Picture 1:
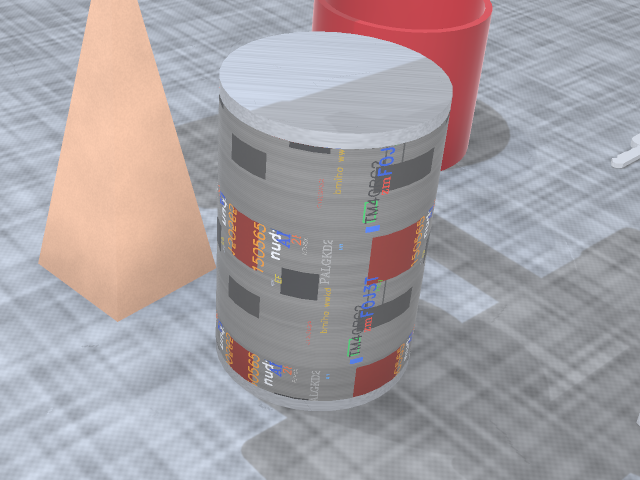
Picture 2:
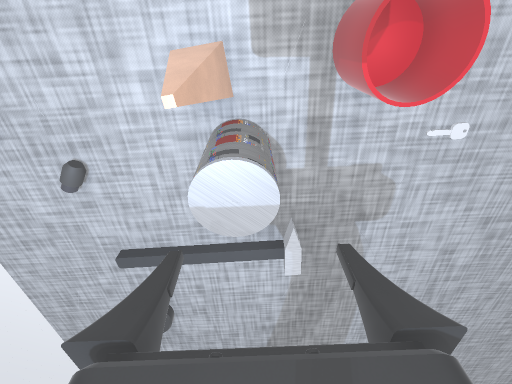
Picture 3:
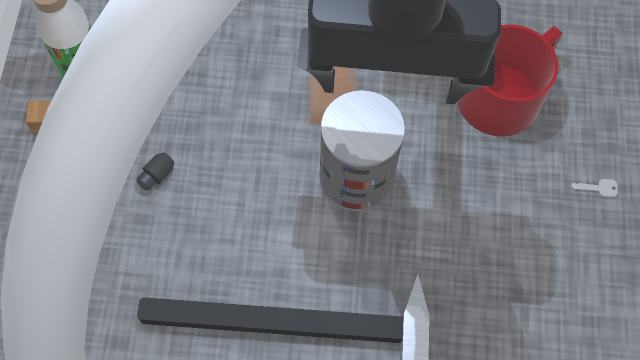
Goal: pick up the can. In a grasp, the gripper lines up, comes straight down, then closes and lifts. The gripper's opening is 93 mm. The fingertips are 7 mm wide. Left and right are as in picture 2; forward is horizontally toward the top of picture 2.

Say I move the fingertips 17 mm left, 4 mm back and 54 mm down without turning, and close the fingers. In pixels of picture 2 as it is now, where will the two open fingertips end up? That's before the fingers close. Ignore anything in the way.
[177, 207] and [294, 202]

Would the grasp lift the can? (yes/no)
no
